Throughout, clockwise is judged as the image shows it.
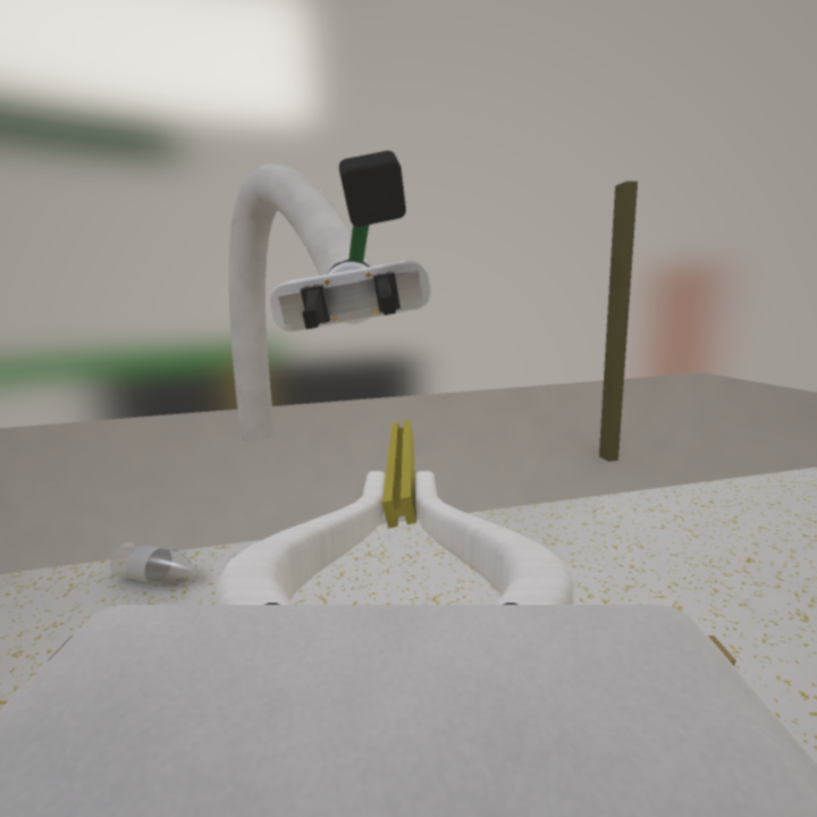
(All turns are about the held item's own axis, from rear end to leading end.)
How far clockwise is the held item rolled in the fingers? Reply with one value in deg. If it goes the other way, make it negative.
-11.9
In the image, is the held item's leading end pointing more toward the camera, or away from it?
away
